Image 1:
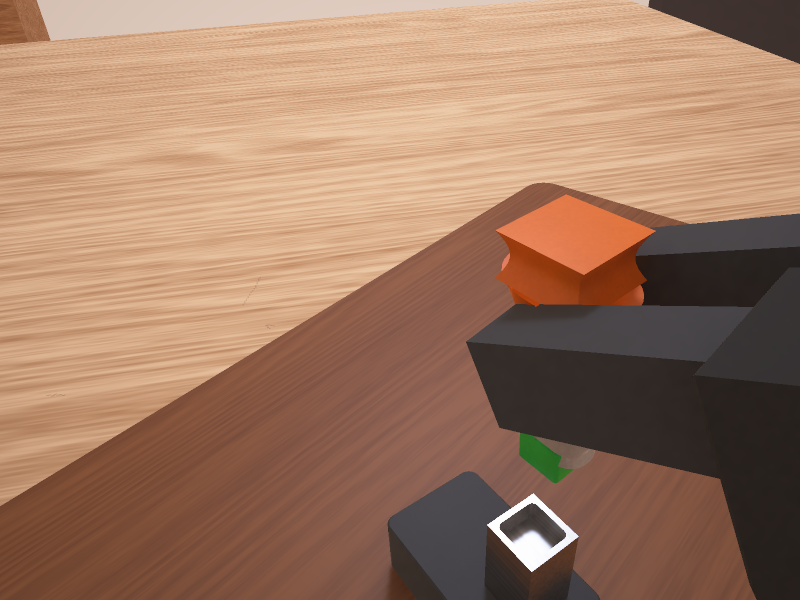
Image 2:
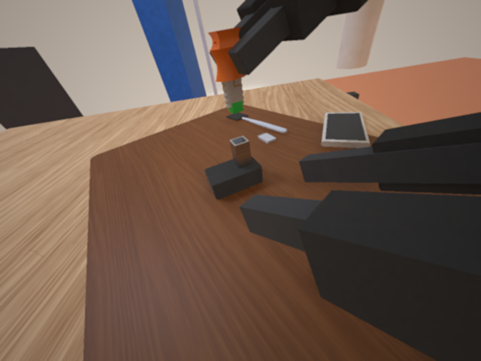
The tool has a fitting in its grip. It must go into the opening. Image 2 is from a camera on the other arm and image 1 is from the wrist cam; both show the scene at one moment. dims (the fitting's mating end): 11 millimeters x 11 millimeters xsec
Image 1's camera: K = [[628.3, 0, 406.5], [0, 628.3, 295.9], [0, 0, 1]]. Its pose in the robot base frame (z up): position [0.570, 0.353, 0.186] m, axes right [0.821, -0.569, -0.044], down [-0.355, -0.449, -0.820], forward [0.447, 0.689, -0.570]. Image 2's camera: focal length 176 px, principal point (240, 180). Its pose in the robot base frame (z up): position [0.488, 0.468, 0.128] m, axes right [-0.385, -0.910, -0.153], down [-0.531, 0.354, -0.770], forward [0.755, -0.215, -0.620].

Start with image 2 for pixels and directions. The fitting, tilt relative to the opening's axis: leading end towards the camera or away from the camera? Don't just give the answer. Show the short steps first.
If it were straight, the fitting would be seen about 73° from end-on
It's seen about 71° from end-on
Its upper end leans 73 - 71 = 2° towards the camera, so its leading end points away from the camera
Answer: away

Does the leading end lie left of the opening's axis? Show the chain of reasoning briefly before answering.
Leading end at (236, 111), opening at (239, 140)
Gap along the axis ≈ 28.8 mm
Pushed straight in, it lands at (240, 139)
Its miss has a component of 2.0 px right
Scale that way ≈ 0.98 px/mm
Offset = 2.0 / 0.98 = 2.0 mm
Answer: no

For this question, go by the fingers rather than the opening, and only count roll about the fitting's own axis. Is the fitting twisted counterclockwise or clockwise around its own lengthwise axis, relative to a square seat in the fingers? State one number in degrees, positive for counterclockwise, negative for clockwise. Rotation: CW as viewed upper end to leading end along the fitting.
-7
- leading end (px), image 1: (553, 456)
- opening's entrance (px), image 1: (532, 530)
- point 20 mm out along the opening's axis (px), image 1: (538, 477)
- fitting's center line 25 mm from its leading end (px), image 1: (560, 373)
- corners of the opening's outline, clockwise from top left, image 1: (496, 526), (533, 501), (569, 535), (531, 563)
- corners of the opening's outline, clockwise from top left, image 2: (231, 140), (242, 136), (247, 140), (235, 144)
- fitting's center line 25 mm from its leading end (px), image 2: (231, 80)
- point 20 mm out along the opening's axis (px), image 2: (235, 121)
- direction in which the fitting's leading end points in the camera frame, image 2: [0.14, 0.75, 0.65]
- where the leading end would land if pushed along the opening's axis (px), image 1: (542, 535)

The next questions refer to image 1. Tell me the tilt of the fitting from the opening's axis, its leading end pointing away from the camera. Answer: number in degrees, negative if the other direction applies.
2

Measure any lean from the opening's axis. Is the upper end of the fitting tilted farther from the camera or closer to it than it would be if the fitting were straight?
closer
